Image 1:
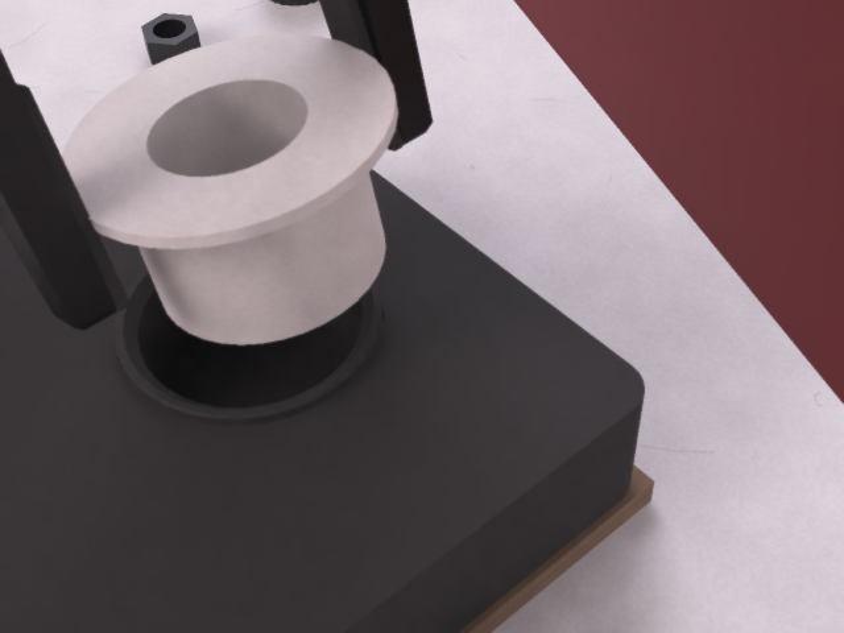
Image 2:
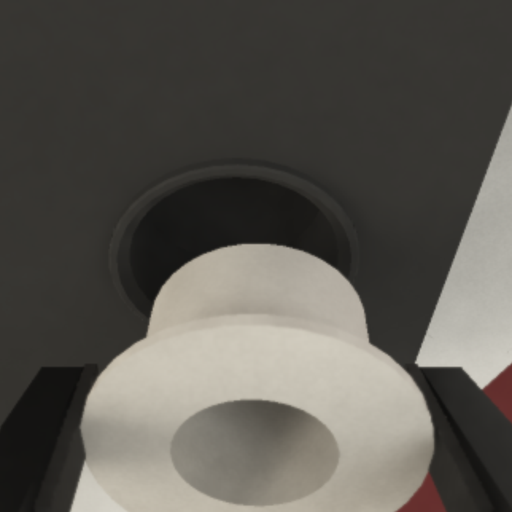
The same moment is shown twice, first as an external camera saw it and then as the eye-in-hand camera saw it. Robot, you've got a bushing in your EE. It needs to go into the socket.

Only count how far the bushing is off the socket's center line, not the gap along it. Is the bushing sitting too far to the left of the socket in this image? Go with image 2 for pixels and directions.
No
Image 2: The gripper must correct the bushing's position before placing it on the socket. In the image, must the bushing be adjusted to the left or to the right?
To the left
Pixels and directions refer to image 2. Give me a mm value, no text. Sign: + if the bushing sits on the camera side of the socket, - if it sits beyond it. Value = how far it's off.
-3.8
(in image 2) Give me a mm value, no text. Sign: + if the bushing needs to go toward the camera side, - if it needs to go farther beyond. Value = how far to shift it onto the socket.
3.8
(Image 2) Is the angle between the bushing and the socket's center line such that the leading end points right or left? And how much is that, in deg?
3° right
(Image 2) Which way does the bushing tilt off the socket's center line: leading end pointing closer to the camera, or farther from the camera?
Farther
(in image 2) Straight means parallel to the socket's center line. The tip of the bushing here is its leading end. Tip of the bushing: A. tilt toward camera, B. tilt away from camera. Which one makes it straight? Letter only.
A
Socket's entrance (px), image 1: (248, 311)
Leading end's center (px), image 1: (272, 262)
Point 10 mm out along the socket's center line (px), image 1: (240, 268)
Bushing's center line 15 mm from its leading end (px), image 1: (247, 187)
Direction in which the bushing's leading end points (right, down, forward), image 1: [0.16, 0.72, 0.67]
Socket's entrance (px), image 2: (233, 270)
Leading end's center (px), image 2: (257, 333)
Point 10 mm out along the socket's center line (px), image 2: (234, 312)
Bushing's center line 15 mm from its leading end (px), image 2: (255, 398)
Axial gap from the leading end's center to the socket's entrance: 11.3 mm
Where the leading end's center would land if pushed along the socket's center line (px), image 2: (254, 285)
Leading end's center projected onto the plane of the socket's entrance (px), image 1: (280, 311)
